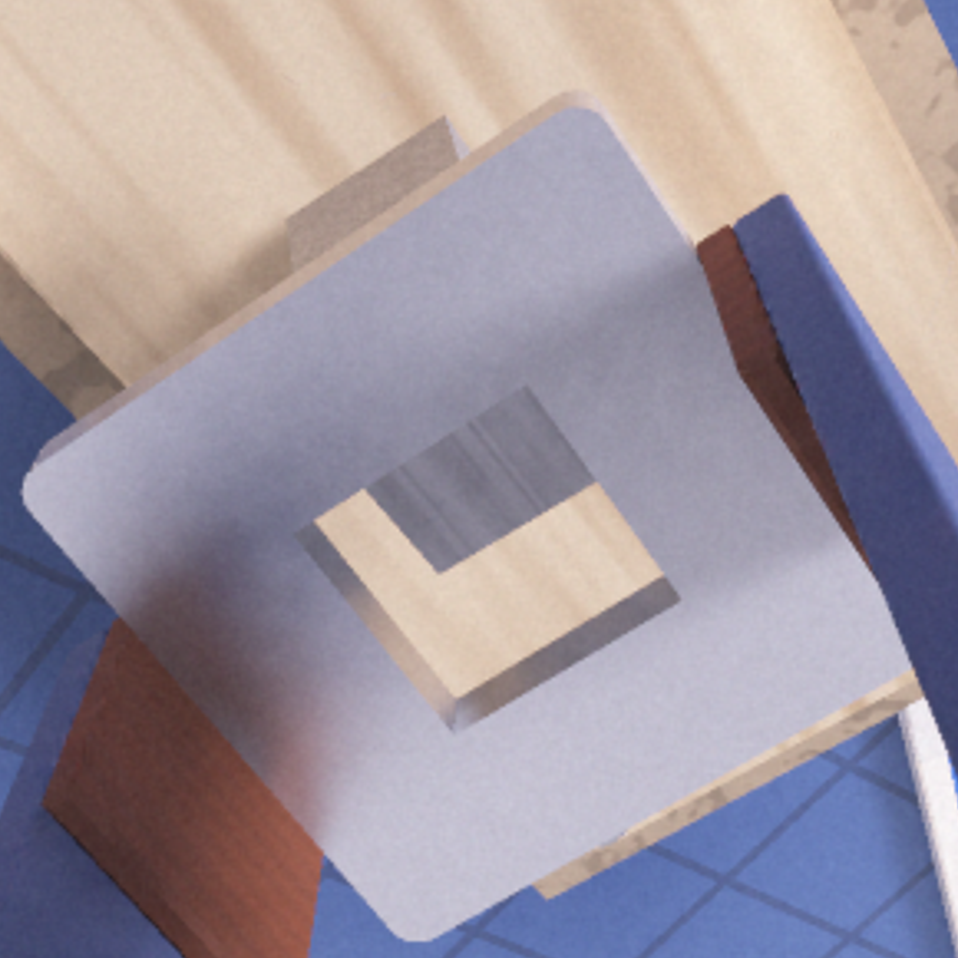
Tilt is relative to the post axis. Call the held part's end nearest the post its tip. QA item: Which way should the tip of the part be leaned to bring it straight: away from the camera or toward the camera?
The tip should be leaned 14° toward the camera.
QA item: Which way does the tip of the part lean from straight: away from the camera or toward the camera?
The tip leans 14° away from the camera.
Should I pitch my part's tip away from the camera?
No.
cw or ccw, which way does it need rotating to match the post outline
cw
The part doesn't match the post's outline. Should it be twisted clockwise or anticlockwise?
clockwise
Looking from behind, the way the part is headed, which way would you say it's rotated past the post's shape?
Counterclockwise.
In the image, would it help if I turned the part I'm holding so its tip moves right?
No
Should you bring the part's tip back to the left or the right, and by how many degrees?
The left, 6°
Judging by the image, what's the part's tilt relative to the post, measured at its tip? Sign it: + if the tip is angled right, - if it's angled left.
6°
